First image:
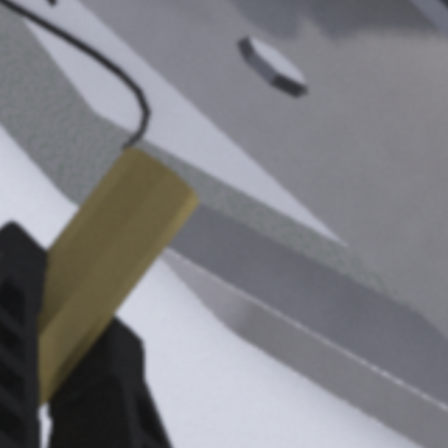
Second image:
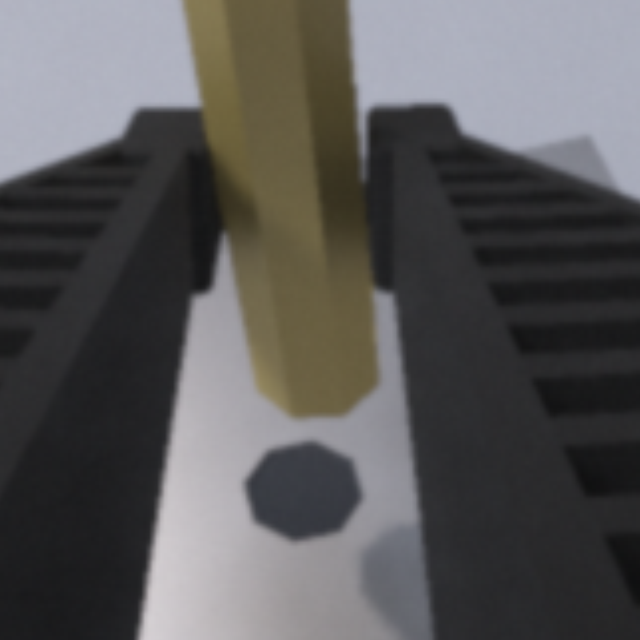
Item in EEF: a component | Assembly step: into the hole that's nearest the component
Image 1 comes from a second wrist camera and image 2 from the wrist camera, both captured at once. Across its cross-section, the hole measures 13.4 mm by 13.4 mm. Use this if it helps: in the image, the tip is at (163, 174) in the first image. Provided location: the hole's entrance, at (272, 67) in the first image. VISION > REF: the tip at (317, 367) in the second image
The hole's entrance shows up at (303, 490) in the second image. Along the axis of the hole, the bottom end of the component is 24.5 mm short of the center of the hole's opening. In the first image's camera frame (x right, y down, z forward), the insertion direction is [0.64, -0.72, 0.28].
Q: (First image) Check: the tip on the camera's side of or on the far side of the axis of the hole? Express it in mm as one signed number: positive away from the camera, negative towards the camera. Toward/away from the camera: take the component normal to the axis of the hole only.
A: -0.3
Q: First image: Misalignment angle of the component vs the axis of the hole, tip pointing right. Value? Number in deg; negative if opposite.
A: -3
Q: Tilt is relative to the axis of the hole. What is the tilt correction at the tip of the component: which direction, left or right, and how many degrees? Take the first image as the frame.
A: Right, 3°
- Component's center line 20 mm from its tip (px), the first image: (82, 279)
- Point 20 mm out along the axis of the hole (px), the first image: (194, 163)
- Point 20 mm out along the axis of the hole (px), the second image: (296, 397)
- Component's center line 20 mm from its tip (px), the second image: (301, 247)
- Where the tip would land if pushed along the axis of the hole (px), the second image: (324, 484)
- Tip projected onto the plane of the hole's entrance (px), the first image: (260, 56)
